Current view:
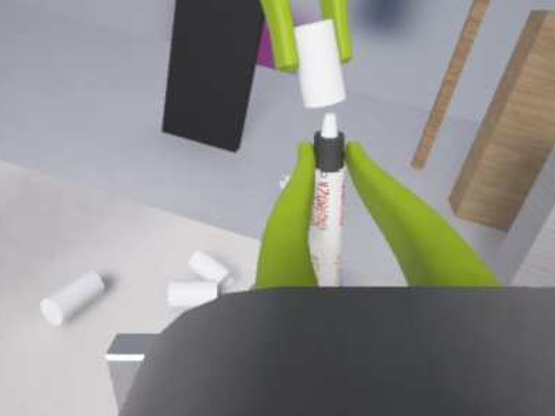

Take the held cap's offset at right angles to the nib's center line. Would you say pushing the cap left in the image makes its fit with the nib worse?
Yes
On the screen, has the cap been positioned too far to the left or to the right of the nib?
It has been positioned too far to the left.
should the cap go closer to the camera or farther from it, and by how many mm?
closer to the camera, 3 mm
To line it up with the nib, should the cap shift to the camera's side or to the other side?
the camera's side
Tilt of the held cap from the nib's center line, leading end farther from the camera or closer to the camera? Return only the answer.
closer
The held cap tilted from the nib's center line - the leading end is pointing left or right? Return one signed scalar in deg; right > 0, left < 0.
+12
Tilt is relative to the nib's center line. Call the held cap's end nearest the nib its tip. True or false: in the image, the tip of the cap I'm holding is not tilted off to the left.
True
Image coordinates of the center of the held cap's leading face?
(325, 101)
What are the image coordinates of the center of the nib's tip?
(330, 114)
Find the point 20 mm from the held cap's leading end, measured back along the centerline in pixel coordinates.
(316, 57)
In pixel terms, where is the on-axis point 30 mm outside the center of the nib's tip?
(332, 46)
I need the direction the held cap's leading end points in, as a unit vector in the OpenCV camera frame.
[0.22, 0.92, 0.33]
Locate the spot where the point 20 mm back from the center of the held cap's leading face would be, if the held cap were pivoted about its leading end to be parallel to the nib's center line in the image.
(326, 57)
